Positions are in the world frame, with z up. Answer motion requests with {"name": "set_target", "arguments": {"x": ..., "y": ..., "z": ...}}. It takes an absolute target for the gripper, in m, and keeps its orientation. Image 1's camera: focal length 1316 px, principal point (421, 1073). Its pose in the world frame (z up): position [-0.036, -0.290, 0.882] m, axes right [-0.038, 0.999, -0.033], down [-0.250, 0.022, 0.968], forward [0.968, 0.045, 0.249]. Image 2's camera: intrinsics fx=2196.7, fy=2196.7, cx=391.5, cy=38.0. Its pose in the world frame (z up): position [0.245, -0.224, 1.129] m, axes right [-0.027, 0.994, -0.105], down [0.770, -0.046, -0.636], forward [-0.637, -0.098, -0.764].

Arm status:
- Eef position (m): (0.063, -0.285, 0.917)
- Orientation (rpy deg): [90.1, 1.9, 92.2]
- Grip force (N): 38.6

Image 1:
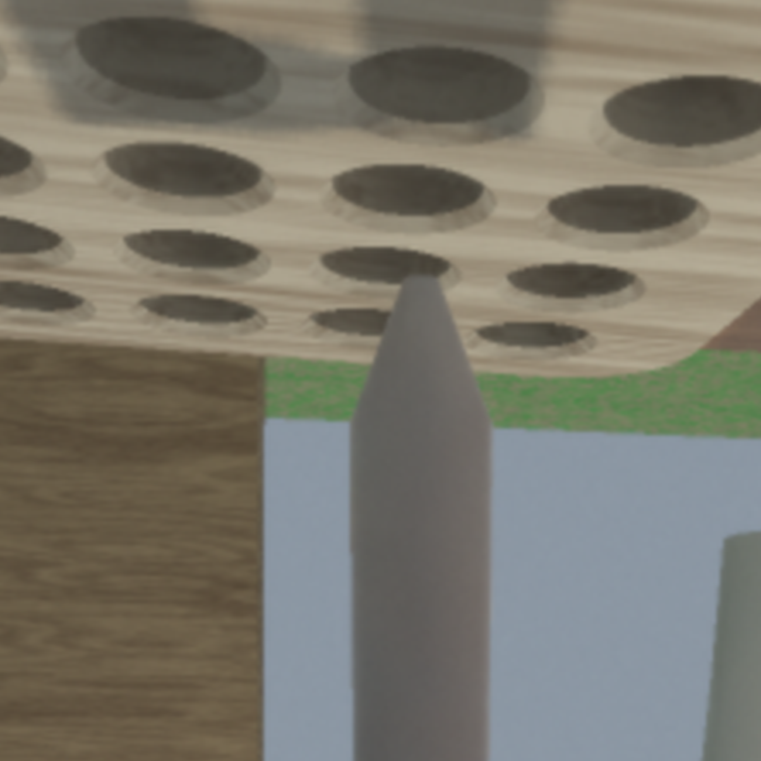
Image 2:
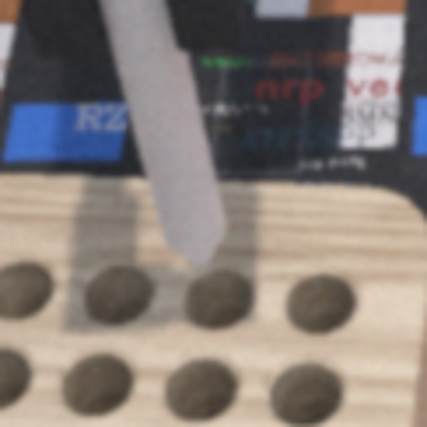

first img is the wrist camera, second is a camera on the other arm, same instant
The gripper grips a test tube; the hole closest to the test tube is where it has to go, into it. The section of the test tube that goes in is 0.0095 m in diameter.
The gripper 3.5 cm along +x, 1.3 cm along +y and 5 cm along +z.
{"name": "set_target", "arguments": {"x": 0.098, "y": -0.272, "z": 0.967}}
